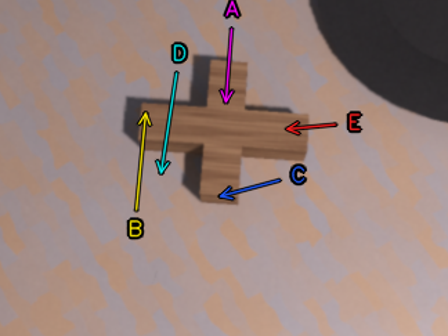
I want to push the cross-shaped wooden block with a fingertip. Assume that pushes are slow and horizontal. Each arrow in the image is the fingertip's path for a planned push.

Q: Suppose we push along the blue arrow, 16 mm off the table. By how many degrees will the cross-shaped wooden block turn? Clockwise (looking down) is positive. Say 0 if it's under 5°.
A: 21
